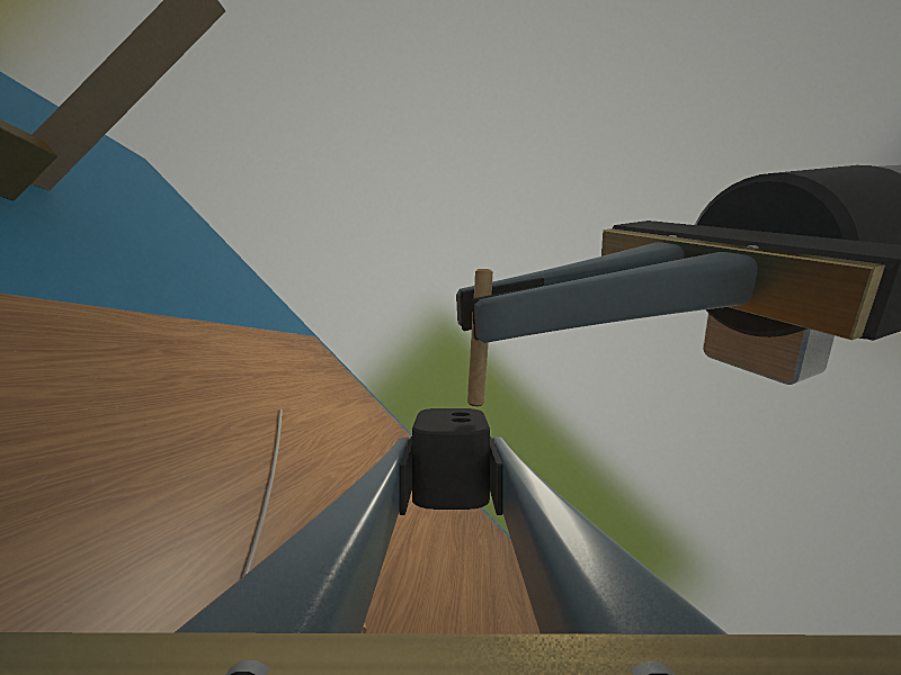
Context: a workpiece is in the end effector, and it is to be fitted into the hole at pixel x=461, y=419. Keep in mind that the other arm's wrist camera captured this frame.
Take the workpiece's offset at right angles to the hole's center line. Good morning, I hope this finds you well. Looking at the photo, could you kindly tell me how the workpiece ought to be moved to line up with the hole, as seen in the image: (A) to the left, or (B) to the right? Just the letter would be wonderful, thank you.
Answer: A

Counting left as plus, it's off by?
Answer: -4.7 mm

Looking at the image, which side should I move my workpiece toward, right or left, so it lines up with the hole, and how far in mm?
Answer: Left, 4.7 mm

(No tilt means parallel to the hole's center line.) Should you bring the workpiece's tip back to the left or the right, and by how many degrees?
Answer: The right, 3°

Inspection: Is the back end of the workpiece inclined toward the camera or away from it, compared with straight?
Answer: The back end is inclined 4° toward the camera.

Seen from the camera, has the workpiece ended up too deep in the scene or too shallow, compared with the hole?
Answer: Too deep

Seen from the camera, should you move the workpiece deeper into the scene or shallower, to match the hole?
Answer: Shallower

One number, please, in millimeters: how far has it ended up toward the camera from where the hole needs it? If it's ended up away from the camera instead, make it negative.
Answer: -2.9 mm
